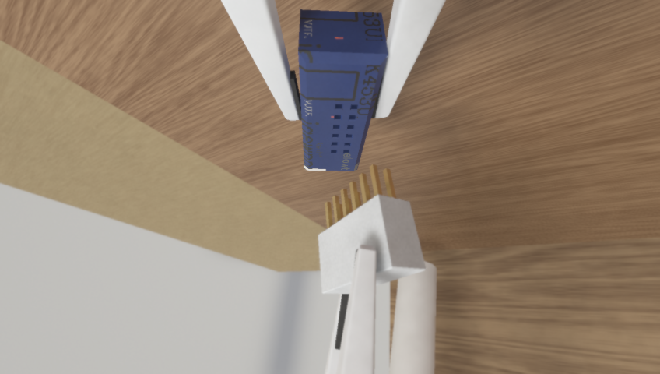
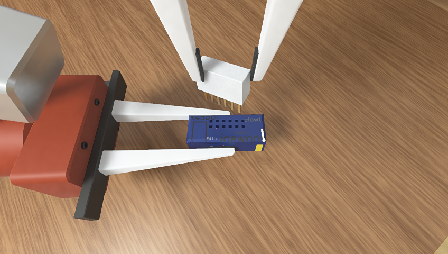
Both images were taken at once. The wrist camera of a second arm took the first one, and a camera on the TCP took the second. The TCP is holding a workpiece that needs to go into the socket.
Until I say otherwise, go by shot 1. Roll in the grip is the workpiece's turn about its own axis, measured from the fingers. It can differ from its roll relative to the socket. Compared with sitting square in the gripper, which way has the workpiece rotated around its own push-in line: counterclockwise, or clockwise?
It has rotated clockwise, by 28 degrees.

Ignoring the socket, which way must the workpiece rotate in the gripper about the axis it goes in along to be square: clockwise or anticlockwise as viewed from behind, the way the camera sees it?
anticlockwise

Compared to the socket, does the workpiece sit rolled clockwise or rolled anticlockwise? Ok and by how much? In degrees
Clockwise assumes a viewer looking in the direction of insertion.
28 degrees clockwise

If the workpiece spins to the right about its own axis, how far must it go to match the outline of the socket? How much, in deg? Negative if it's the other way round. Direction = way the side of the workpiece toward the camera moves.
-28
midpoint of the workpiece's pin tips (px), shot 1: [354, 187]
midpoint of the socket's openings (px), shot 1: [343, 132]
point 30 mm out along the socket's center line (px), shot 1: [346, 207]
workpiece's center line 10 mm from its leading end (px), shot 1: [358, 216]
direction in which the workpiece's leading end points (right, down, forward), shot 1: [-0.08, -0.87, 0.48]
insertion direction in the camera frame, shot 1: [-0.02, -0.89, 0.46]
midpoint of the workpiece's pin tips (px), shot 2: [224, 102]
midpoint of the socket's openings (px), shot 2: [227, 123]
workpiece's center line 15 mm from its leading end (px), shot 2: [223, 87]
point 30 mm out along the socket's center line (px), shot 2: [226, 99]
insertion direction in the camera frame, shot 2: [0.03, 0.50, 0.87]
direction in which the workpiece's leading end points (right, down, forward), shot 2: [0.07, 0.55, 0.83]
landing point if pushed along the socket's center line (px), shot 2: [225, 120]
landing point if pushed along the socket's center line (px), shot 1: [350, 130]

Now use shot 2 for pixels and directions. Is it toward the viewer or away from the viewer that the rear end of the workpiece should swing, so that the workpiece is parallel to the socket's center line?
toward

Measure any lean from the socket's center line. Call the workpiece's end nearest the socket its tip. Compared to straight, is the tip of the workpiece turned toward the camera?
Yes
